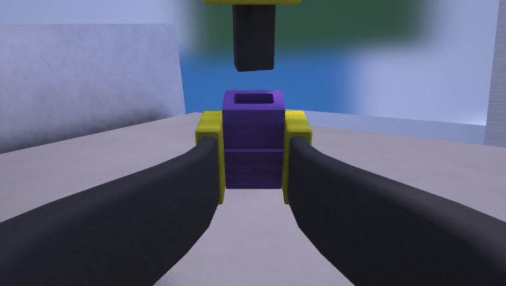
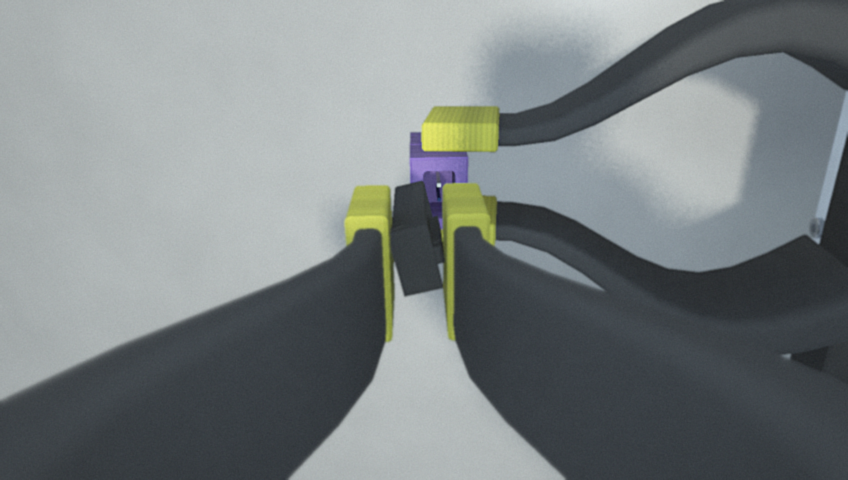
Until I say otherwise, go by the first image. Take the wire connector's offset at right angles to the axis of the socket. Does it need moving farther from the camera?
No.
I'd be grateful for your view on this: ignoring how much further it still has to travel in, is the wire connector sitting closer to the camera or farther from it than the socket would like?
farther
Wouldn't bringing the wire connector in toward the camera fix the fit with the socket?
Yes
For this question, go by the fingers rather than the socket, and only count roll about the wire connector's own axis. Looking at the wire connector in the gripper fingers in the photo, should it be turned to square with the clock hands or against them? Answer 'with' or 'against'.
with
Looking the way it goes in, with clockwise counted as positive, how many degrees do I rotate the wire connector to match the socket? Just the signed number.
+12.3
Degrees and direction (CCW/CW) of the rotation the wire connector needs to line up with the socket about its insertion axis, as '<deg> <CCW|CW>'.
12.3 CW
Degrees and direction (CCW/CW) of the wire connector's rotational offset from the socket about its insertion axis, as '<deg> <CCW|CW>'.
12.3 CCW
